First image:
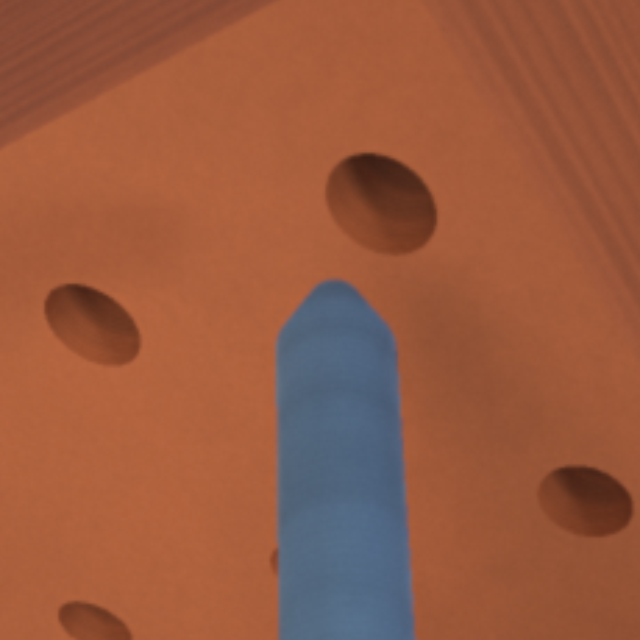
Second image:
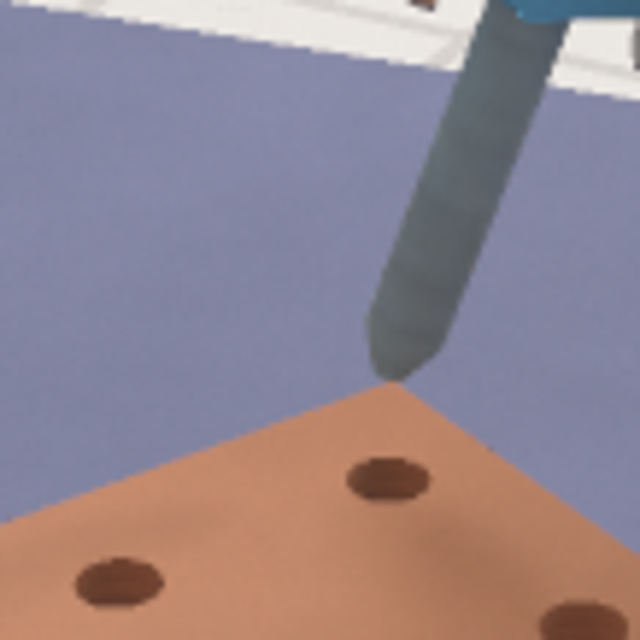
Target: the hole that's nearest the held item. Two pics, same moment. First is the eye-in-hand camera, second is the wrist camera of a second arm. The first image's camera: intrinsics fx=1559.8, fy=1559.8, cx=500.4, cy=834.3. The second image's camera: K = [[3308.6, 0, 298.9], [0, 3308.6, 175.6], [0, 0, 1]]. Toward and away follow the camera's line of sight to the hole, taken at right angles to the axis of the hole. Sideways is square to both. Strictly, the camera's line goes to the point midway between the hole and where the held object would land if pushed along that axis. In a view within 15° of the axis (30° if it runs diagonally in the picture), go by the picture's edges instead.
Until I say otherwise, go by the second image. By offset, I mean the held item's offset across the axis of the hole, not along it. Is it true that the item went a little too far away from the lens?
Yes

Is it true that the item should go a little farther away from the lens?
No

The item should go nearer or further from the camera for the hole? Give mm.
Nearer, 1 mm.

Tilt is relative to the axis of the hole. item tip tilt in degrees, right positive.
-19

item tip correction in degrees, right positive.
19
